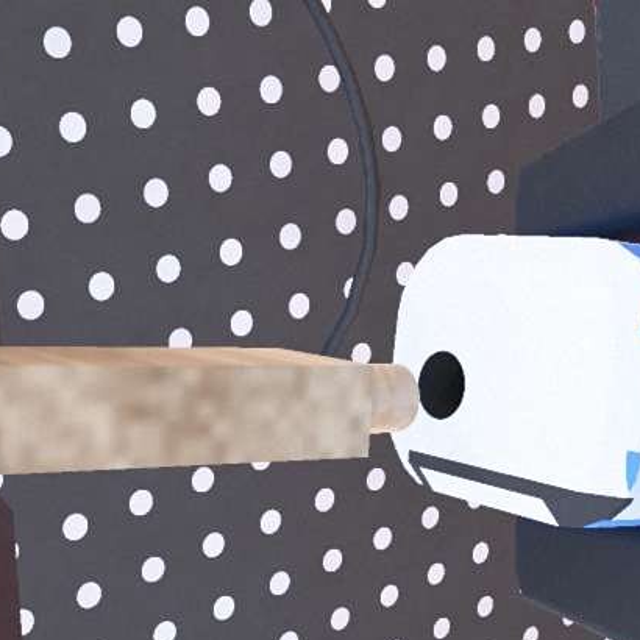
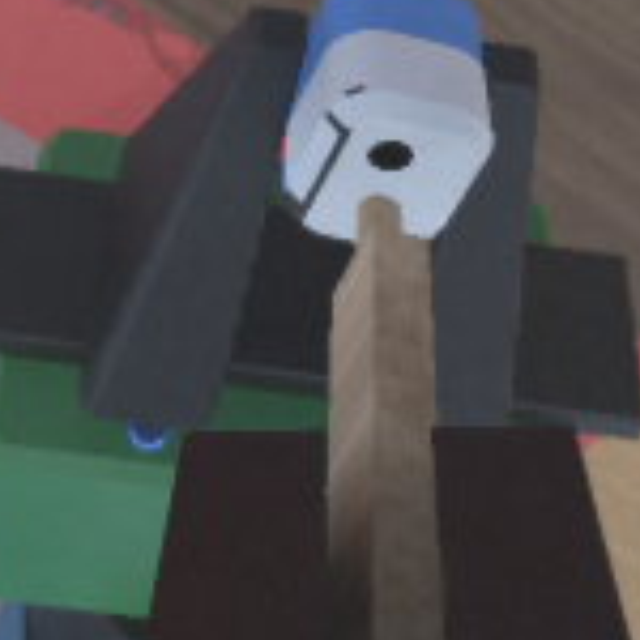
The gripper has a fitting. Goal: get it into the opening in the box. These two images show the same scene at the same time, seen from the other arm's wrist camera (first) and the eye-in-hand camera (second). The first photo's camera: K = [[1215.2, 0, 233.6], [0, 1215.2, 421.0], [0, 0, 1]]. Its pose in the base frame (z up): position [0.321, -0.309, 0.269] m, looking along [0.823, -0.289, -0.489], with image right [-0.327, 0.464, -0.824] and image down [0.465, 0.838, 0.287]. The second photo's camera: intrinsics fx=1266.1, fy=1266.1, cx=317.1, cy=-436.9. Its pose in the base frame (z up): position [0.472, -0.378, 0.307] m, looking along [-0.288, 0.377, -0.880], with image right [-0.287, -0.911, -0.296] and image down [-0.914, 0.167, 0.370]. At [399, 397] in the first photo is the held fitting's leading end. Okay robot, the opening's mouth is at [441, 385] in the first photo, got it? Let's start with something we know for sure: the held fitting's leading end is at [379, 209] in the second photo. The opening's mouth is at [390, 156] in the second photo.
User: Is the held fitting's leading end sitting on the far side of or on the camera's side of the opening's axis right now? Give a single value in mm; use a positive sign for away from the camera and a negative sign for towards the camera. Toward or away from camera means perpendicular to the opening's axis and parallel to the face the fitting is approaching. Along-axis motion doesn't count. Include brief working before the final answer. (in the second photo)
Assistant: The second photo: tip at [379, 209], opening at [390, 156]
The first photo: tip at [399, 397], opening at [441, 385]
Let g be the gap along the axis, d the offset away from the second photo's camera, and s the offset to the right in the second photo
s ≈ -1.3 mm
In the second photo it looks 4.6 mm out along the axis: 0.81 g + 0.59 d = 4.6
In the first photo it looks 2.5 mm out along the axis: 0.73 g - 0.65 d + 0.2 s = 2.5
Solving: g = 4.8 mm, d = 1.2 mm
Answer: 1.2
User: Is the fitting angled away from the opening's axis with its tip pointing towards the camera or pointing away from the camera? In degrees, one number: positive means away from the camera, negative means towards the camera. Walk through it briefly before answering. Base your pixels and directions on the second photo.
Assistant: If it were straight, the fitting would be seen about 56° from end-on
It's seen about 52° from end-on
Its rear end leans 56 - 52 = 4° towards the camera, so its tip points away from the camera
Answer: 4
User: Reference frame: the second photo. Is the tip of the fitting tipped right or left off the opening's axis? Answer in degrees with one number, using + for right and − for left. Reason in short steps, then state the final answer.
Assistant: Tip at [379, 209]
30 mm back along its center line: [382, 570]
If it were straight, that would be at [394, 585]
The difference has a component of 11.3 px left
At about 13.59 px/mm, that's 11.3 / 13.59 = 0.8 mm
Its rear end leans asin(0.8 / 30) = 2° that way, so its tip points right
Answer: 2
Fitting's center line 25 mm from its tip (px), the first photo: [20, 405]
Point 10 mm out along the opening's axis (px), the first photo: [320, 379]
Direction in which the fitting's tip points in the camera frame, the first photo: [0.87, -0.03, 0.49]
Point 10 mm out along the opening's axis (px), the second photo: [395, 254]
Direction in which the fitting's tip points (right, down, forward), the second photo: [0.04, -0.42, 0.91]
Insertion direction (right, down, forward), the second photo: [0.00, -0.48, 0.88]
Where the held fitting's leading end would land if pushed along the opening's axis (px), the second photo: [377, 163]
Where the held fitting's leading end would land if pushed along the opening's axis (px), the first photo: [455, 400]
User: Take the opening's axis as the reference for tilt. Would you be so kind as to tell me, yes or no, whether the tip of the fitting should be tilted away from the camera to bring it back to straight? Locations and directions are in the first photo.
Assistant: Yes
